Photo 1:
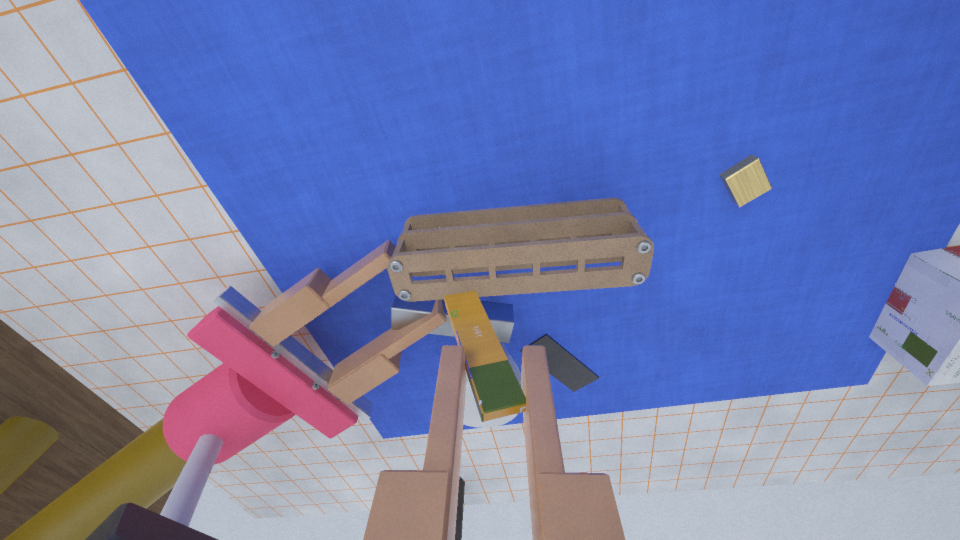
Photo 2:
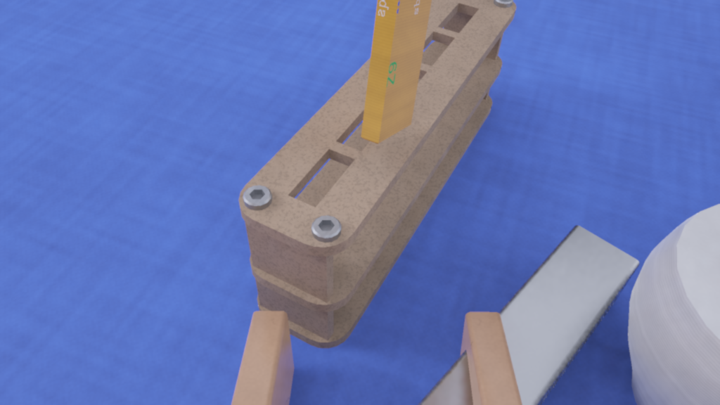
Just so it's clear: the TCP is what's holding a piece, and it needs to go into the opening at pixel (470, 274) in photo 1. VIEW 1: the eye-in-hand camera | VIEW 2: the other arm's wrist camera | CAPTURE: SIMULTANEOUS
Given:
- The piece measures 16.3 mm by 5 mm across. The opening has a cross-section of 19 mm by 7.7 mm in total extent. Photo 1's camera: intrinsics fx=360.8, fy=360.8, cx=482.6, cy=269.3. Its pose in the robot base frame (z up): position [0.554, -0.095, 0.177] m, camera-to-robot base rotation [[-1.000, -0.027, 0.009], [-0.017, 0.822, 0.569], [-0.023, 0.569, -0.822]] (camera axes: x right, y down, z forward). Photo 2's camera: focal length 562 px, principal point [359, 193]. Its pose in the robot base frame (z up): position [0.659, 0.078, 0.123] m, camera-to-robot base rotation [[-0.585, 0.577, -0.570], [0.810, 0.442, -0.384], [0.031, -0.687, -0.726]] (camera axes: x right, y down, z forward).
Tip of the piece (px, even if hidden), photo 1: [460, 296]
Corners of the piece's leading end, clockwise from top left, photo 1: [445, 295], [474, 290], [474, 297], [445, 302]
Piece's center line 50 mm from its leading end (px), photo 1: [485, 362]
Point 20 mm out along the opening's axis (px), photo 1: [468, 298]
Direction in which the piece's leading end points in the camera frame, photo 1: [-0.26, -0.47, 0.85]
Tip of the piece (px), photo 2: [386, 132]
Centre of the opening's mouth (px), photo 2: [365, 126]
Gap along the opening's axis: 6.4 mm
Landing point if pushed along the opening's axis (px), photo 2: [385, 151]
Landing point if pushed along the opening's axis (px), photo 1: [460, 288]

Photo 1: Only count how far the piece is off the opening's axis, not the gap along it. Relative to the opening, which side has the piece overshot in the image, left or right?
Left

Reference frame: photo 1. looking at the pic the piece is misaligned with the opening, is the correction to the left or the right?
to the right

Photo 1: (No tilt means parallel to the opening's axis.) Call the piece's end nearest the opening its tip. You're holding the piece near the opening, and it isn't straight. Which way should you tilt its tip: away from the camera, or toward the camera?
toward

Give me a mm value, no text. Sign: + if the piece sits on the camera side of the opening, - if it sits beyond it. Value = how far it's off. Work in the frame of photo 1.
-10.2

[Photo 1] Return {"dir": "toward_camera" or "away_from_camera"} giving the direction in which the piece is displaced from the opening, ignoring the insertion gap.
{"dir": "away_from_camera"}

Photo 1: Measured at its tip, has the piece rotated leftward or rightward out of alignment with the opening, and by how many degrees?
Leftward, 15.6°

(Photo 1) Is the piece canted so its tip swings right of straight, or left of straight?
Left

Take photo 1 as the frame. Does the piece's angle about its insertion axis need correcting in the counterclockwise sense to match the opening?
Yes.
